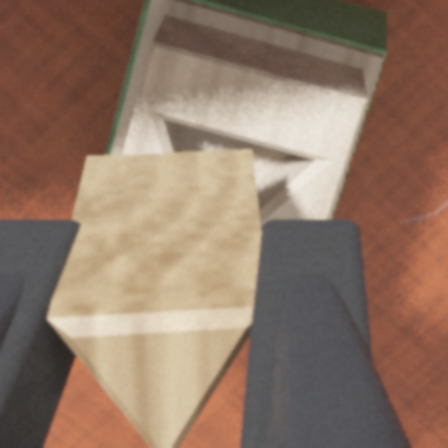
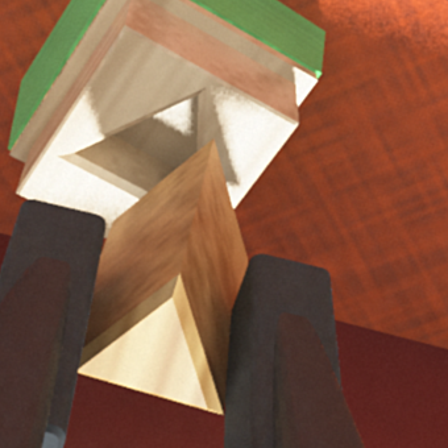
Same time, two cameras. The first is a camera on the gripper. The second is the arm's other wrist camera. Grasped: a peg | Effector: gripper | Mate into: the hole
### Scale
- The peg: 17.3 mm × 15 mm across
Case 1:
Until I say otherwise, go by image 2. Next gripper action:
Swing the peg's rear end 5.2 degrees right and 2.6 degrees away from the camera, pivoting on its leading end. Turn it 16.3 degrees clockwise, as seen from its rear end. Move the peg 5 mm left and 2 mm toward the camera. Then guide it straight in.
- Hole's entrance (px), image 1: (227, 183)
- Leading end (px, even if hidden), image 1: (172, 190)
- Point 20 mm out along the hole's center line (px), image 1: (211, 278)
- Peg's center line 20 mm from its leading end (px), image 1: (166, 296)
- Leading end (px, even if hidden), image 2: (192, 202)
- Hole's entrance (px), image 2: (154, 160)
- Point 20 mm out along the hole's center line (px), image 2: (141, 255)
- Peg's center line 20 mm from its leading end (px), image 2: (168, 297)
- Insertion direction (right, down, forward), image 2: [-0.01, -0.48, 0.88]
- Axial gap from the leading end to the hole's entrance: 5 mm
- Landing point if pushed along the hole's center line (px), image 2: (194, 181)
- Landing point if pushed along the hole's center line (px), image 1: (178, 170)
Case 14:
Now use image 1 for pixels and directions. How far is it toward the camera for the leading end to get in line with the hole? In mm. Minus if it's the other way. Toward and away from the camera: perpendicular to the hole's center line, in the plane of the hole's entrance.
0
